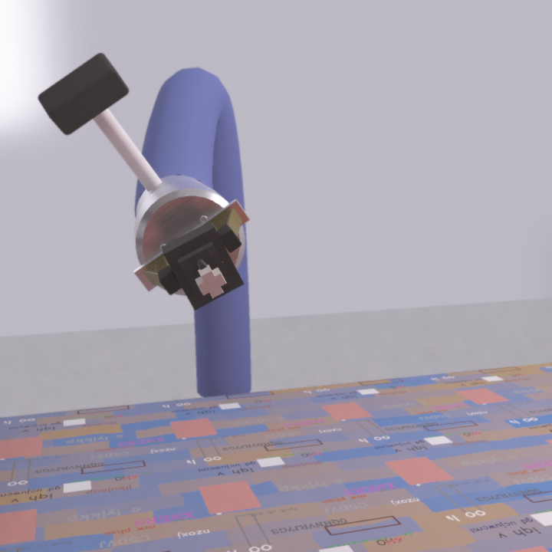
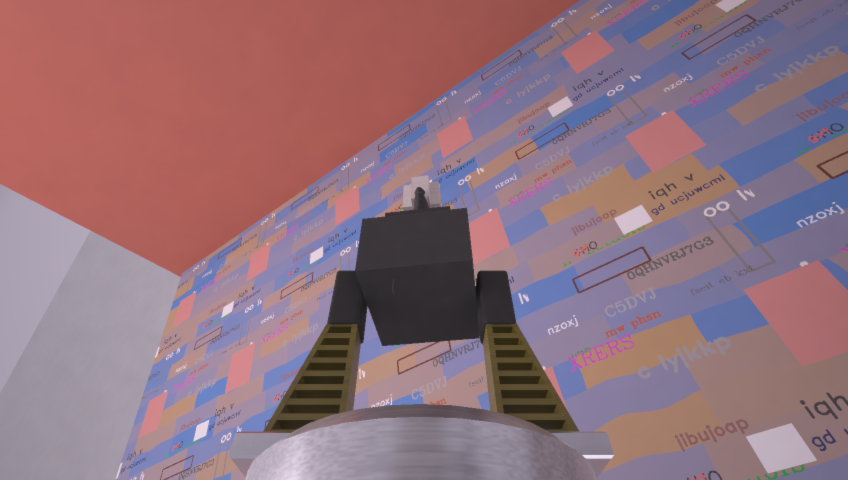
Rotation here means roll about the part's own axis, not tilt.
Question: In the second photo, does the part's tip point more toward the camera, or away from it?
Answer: away

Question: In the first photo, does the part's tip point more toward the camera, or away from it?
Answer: toward

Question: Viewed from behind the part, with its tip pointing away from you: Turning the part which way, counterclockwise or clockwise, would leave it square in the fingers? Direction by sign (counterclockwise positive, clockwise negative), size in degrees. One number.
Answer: -8

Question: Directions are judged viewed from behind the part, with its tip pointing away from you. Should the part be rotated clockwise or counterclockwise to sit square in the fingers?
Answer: clockwise

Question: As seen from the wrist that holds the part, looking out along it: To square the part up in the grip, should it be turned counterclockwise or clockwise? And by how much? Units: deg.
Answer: 8° clockwise

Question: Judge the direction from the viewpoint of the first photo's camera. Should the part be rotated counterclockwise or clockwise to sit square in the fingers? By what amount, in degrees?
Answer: 8° counterclockwise
